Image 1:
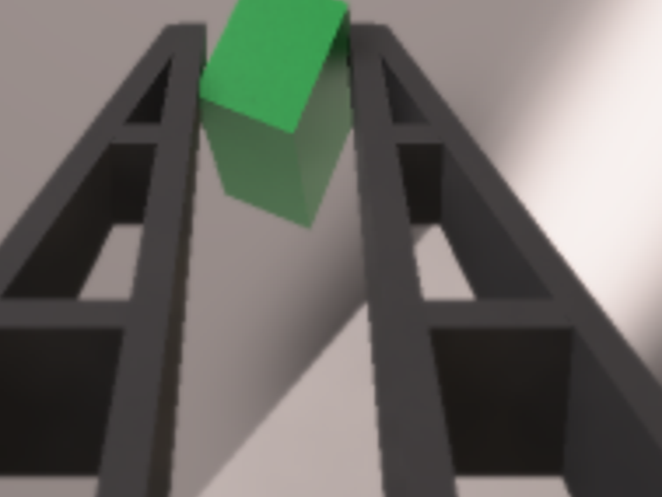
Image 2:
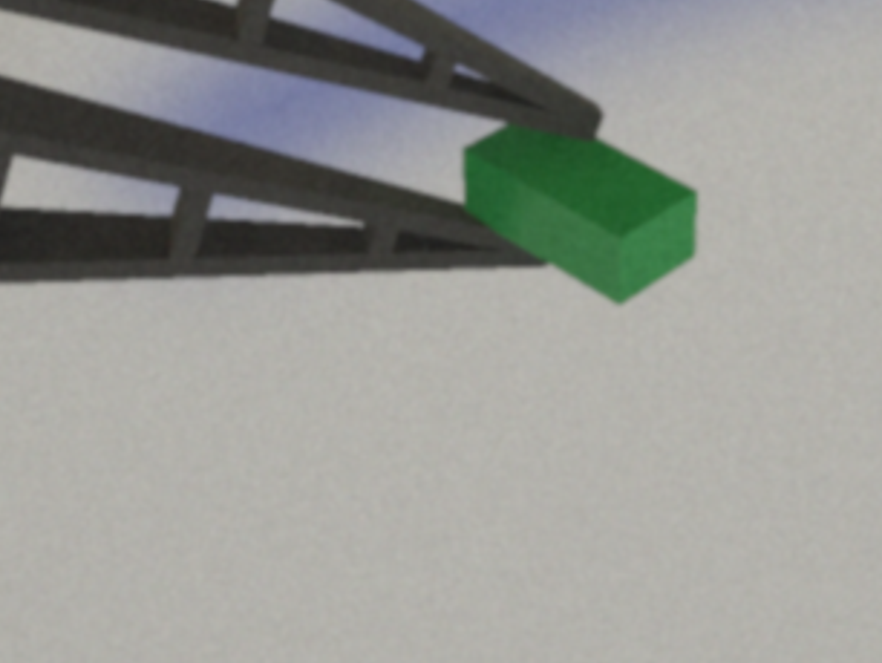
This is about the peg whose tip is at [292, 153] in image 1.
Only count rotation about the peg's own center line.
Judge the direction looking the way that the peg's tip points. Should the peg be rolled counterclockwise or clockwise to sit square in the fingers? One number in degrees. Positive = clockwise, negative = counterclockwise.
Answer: -23
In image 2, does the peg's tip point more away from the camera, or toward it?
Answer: toward
